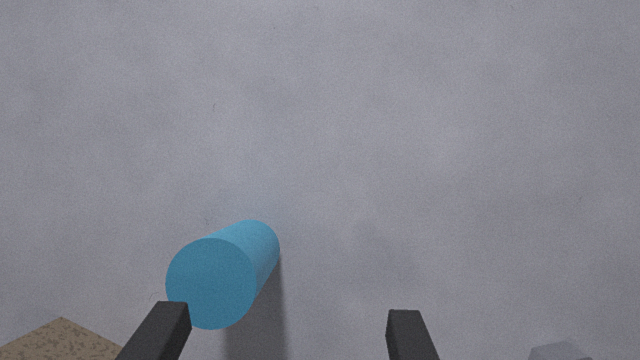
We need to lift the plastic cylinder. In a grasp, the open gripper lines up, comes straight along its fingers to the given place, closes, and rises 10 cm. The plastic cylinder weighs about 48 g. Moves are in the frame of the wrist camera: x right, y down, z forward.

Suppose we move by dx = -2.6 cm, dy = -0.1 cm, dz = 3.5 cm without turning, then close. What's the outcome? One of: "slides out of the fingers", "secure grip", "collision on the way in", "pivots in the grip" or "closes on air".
secure grip
